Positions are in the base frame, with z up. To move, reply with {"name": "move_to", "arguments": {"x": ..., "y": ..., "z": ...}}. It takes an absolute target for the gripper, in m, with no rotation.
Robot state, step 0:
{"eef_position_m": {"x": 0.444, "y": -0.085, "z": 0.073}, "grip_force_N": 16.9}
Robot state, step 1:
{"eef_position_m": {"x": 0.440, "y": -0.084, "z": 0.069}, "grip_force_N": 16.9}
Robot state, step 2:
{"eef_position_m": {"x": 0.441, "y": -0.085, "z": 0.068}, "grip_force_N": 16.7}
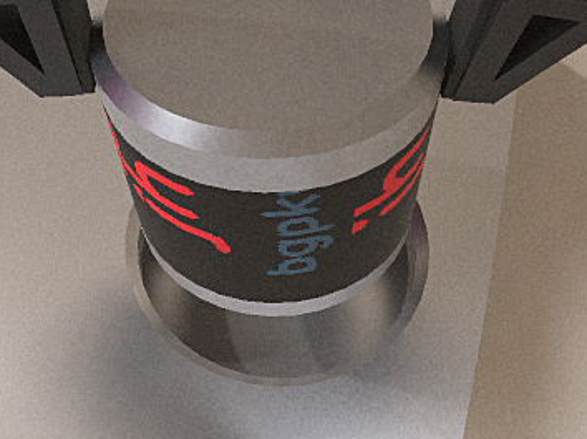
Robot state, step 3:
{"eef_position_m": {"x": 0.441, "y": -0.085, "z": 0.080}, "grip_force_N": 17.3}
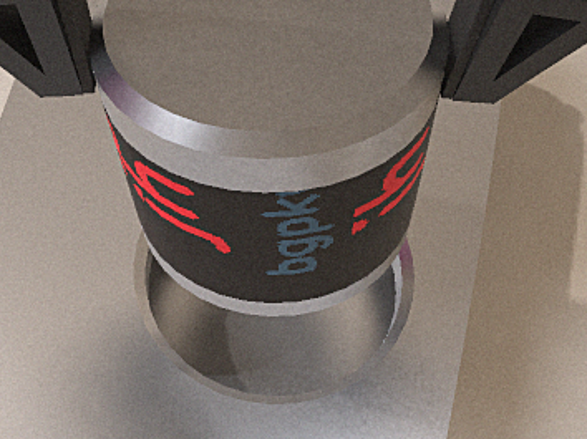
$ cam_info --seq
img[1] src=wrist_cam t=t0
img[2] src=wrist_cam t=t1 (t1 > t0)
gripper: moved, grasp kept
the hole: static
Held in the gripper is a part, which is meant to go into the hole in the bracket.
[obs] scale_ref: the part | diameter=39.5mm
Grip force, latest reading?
17.3 N
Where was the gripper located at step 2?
{"x": 0.441, "y": -0.085, "z": 0.068}
